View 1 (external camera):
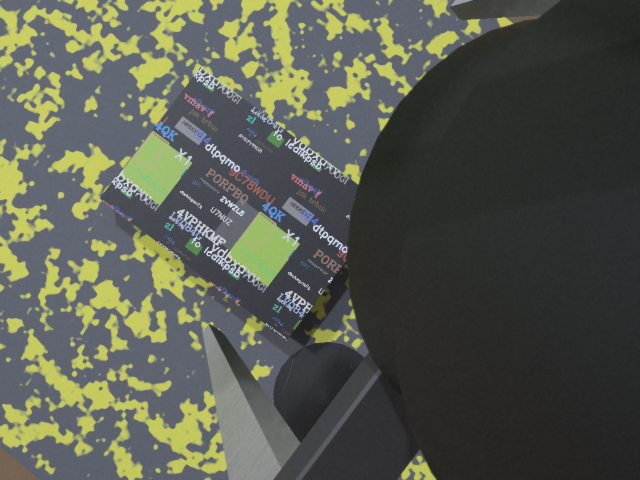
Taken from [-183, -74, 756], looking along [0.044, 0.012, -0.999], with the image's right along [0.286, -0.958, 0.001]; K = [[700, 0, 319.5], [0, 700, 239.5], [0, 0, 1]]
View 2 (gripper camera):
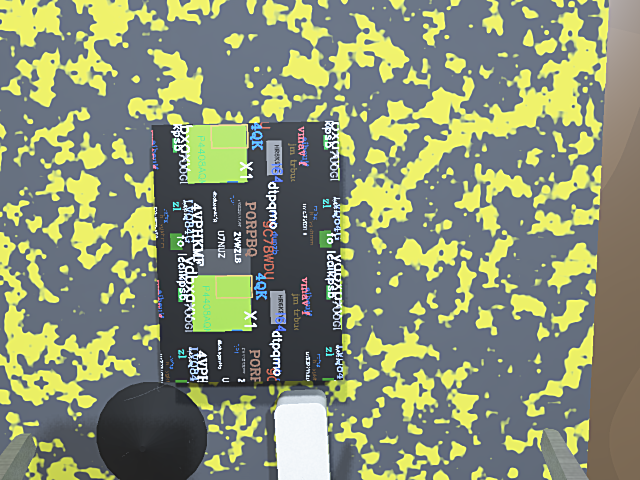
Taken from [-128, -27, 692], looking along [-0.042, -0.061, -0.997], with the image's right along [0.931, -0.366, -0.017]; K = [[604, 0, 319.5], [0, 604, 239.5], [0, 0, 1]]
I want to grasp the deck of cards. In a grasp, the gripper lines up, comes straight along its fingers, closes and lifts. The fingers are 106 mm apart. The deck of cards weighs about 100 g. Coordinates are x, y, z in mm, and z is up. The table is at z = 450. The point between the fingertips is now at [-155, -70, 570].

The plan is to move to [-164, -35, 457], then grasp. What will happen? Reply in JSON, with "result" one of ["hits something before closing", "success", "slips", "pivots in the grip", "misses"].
{"result": "success"}
